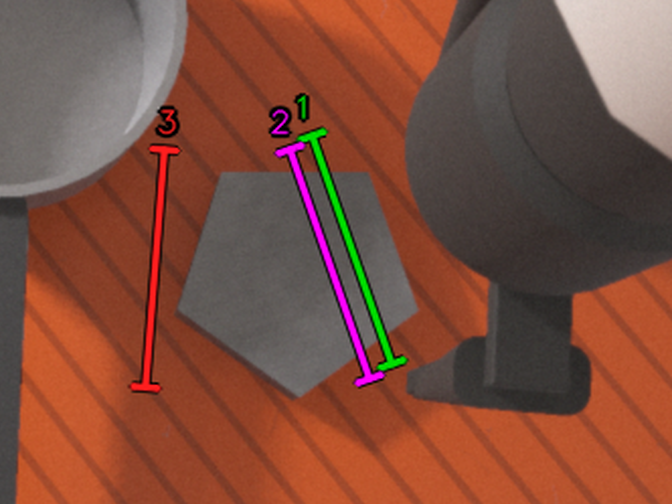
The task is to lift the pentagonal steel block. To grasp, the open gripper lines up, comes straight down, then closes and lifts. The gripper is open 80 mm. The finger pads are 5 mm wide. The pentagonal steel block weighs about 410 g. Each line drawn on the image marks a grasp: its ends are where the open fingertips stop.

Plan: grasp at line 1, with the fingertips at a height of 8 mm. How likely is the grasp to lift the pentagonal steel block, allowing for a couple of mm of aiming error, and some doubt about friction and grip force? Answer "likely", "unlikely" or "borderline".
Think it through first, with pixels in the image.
Open fingertips: [312, 135] and [391, 364]
Way in: clear.
The fingers overlap it by 6 mm from their tips.
Width at the pads: 56 mm
Once gripped, the pads press on it about 20° from head-on.
Weight: about 410 g
Center of mass: [293, 275], 21 mm horizontally from the middle of where it's gripped
The pads can hold that.
Answer: likely
